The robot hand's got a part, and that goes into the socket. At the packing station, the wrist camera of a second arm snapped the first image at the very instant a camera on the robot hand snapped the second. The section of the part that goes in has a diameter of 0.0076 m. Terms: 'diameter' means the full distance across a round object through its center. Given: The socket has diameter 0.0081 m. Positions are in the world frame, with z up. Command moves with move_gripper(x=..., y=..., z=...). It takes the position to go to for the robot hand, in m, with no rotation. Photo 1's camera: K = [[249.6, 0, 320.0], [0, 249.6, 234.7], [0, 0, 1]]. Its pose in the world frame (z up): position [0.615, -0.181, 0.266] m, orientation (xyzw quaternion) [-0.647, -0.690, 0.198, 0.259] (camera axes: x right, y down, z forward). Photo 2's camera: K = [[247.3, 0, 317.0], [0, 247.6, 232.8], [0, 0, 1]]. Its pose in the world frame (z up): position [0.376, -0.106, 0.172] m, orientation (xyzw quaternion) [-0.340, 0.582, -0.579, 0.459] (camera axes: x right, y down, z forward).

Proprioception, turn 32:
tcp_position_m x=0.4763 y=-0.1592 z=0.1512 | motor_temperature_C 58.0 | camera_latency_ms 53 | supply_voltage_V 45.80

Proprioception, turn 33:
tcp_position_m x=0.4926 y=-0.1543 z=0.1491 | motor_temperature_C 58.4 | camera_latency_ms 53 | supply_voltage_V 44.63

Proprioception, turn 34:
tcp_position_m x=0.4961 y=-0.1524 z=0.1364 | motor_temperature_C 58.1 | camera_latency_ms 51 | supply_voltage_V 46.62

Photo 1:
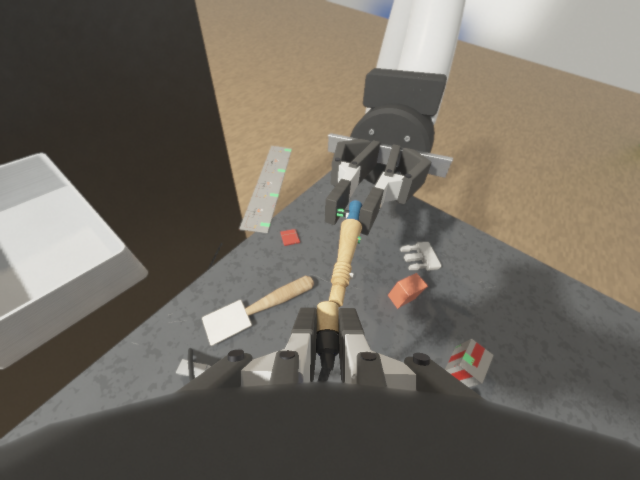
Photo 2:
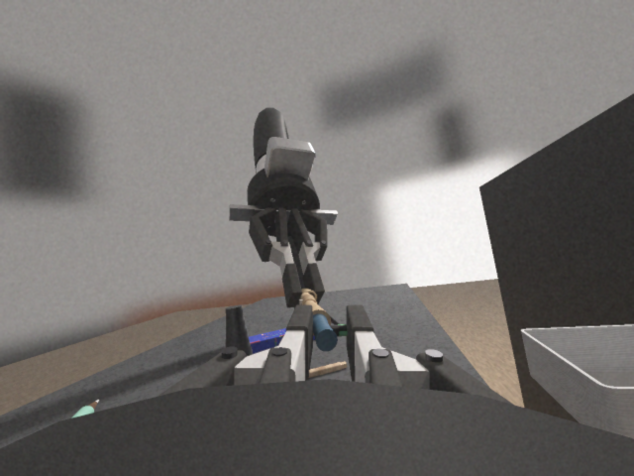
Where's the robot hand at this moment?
x=0.4961 y=-0.1524 z=0.1364
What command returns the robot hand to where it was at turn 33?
move_gripper(x=0.4926, y=-0.1543, z=0.1491)
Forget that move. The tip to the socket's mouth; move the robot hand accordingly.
move_gripper(x=0.4972, y=-0.1564, z=0.1352)
